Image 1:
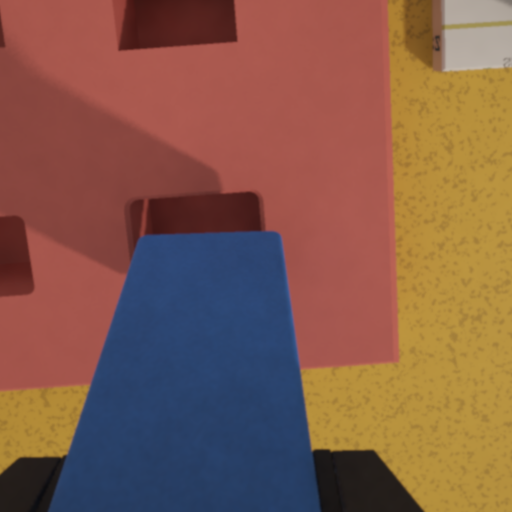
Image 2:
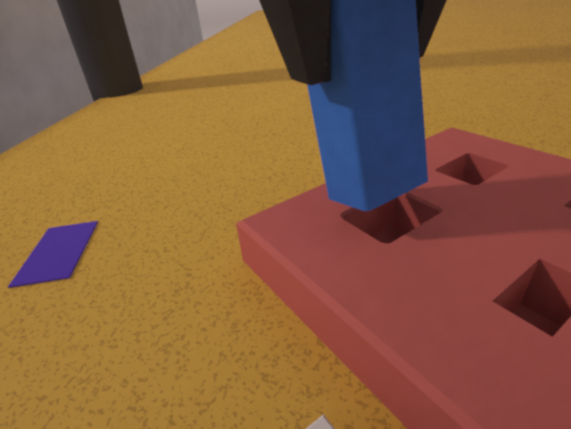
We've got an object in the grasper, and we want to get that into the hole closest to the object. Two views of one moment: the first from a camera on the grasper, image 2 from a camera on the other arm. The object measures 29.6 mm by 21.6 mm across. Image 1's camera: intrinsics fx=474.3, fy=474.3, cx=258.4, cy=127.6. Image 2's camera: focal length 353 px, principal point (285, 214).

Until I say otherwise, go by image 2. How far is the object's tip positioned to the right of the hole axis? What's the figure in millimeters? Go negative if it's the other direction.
-5

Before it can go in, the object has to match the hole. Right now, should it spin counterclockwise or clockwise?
counterclockwise

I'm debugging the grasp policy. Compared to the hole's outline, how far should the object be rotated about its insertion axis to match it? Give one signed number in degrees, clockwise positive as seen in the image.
-3°

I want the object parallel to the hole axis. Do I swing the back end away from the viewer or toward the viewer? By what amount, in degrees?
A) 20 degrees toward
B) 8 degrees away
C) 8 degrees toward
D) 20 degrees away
C

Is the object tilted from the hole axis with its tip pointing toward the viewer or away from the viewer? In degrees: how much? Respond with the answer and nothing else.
Toward, 8 degrees
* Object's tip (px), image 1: (212, 276)
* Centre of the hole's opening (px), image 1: (197, 242)
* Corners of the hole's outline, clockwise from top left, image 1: (127, 201), (258, 191), (265, 282), (138, 292)
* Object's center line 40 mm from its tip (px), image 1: (196, 474)
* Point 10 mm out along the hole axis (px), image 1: (191, 261)
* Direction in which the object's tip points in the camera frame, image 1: [-0.04, -0.38, 0.93]
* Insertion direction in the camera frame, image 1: [-0.01, -0.15, 0.99]
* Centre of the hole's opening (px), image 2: (390, 212)
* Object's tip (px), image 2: (377, 189)
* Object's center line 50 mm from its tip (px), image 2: (357, 36)
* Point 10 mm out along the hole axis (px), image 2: (393, 188)
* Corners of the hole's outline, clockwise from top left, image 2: (340, 215), (394, 187), (442, 209), (386, 243)
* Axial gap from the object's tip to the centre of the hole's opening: 10 mm
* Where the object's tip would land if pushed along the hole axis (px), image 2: (375, 212)
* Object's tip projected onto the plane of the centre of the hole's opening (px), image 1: (216, 256)

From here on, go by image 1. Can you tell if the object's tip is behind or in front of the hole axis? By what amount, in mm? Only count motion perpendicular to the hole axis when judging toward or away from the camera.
Behind, 2 mm

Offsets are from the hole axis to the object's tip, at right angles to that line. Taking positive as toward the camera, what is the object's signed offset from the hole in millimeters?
-2 mm

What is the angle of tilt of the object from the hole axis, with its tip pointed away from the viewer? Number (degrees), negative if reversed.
-13

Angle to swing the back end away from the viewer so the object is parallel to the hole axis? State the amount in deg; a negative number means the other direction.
-13
